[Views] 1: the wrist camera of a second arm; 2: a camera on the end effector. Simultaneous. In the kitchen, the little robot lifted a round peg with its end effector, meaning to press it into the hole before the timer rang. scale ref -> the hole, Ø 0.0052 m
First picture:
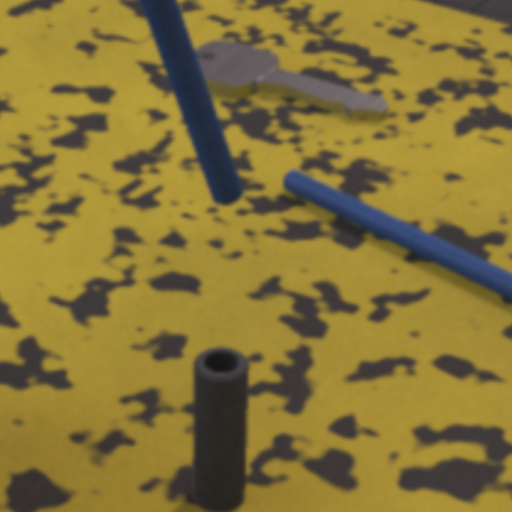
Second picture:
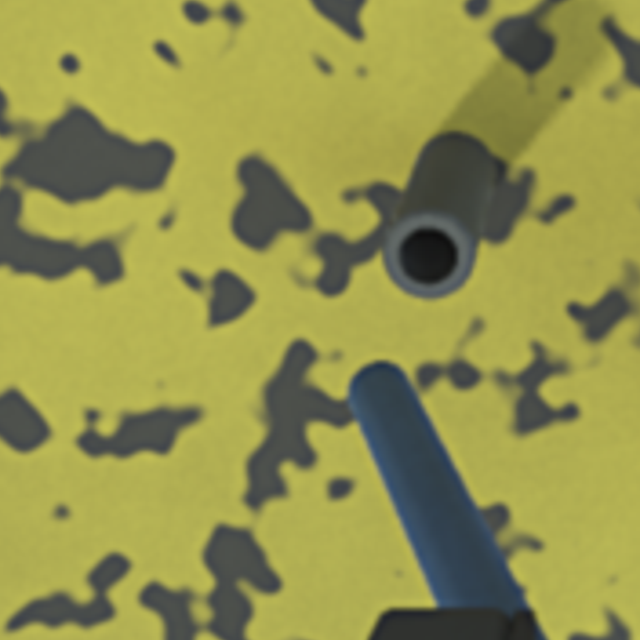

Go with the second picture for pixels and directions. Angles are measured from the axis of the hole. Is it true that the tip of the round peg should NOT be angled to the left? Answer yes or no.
yes
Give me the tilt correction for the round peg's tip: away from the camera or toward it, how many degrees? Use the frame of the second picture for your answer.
Toward the camera, 6°
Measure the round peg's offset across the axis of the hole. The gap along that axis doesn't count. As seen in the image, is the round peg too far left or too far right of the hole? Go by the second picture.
Too far left
